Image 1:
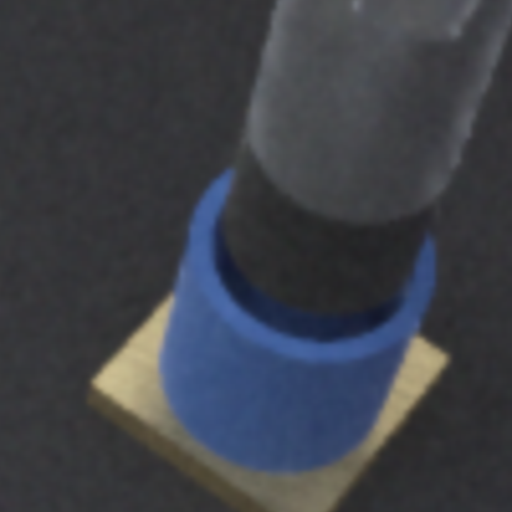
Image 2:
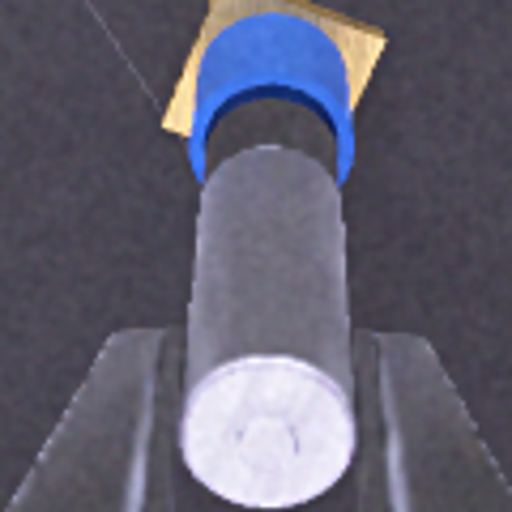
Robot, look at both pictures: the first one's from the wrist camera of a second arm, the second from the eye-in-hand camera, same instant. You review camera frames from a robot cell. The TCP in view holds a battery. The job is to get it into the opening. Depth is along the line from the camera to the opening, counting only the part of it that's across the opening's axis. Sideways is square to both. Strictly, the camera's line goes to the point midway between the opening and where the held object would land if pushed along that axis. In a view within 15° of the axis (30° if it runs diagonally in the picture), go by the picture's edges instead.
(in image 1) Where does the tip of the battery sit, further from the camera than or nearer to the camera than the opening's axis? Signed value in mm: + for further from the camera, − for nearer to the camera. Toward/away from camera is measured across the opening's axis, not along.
0
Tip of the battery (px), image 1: (320,232)
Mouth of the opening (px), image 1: (313,252)
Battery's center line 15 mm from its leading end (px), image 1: (362,105)
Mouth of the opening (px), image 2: (271,146)
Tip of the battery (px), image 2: (271,157)
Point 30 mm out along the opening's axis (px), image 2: (269,289)
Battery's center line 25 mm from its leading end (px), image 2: (269,276)
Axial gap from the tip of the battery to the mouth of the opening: 3 mm
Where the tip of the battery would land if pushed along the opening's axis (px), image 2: (271,146)
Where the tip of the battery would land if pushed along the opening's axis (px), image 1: (313,252)

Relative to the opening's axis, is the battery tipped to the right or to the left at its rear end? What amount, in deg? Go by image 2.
0.0°

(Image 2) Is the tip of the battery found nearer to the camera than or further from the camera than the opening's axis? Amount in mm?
0 mm
